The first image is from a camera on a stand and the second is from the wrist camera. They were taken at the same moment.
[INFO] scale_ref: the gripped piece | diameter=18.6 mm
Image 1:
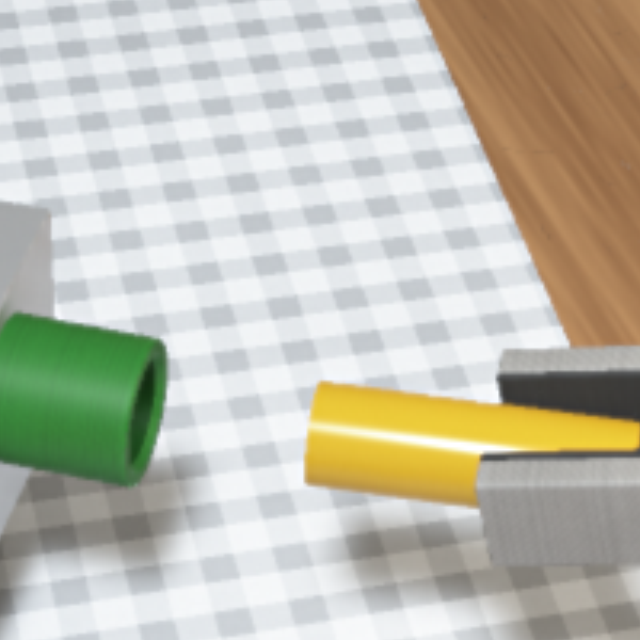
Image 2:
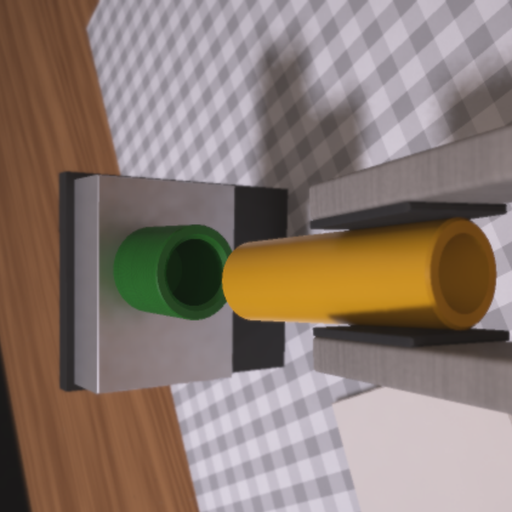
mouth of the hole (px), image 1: [147, 413]
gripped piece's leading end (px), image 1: [313, 433]
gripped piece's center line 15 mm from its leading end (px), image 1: [398, 444]
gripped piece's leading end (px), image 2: [254, 281]
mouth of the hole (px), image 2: [198, 272]
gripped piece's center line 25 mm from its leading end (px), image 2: [329, 278]
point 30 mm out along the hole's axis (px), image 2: [265, 276]
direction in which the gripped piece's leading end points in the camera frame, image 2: [-0.54, 0.01, 0.84]
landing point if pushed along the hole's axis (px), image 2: [186, 275]
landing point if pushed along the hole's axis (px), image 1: [145, 401]
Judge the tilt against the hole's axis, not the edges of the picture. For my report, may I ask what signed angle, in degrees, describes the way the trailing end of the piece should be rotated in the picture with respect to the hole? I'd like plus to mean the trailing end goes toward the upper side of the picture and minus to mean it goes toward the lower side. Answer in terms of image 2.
-4°
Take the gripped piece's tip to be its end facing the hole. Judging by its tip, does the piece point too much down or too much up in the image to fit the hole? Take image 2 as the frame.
down
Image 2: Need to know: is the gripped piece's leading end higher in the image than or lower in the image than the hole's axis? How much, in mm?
1.2 mm lower
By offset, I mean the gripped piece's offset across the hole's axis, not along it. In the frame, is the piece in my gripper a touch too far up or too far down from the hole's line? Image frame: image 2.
down
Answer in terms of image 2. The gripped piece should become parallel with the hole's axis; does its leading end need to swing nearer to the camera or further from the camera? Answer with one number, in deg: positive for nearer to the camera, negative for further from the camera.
1
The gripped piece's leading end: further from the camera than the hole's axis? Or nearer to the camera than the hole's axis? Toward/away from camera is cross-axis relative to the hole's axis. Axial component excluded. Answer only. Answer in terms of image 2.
nearer
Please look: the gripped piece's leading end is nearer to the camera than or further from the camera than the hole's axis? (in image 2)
nearer
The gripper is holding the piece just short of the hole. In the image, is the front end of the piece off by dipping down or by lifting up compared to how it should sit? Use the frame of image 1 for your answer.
down
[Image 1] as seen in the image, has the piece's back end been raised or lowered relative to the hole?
it's been raised.
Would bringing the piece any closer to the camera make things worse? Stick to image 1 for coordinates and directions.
Yes
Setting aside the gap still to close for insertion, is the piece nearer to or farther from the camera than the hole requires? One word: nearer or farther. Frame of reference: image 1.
nearer
